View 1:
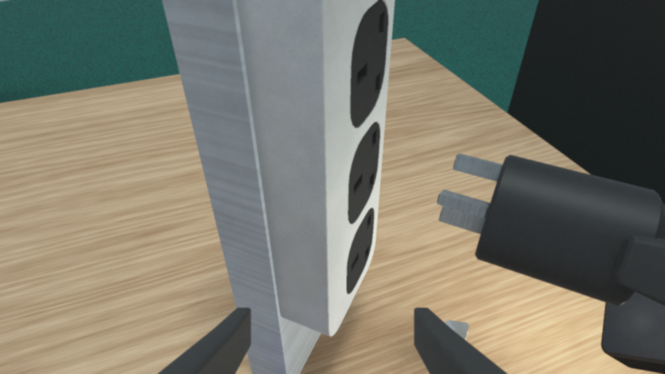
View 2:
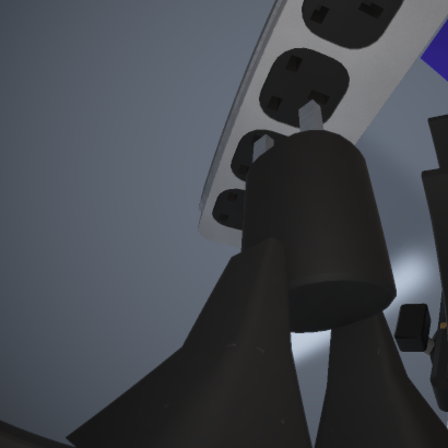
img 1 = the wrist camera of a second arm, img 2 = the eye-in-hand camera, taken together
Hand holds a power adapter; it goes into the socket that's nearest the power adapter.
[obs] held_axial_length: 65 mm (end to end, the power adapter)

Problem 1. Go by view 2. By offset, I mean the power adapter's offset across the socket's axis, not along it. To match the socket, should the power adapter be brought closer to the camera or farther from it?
Closer
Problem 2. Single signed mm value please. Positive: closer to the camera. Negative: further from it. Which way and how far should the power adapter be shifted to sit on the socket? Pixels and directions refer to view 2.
0.9
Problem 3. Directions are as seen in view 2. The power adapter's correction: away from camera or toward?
Toward the camera.
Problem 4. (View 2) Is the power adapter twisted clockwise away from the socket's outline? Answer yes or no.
Yes
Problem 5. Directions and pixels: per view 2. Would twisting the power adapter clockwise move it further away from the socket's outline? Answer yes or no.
Yes
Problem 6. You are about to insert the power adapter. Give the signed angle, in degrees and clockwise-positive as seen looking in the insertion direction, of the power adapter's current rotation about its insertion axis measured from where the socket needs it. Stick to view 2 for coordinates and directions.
+25°
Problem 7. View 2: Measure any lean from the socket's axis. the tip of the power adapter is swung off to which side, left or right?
left
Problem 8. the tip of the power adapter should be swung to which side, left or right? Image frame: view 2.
right
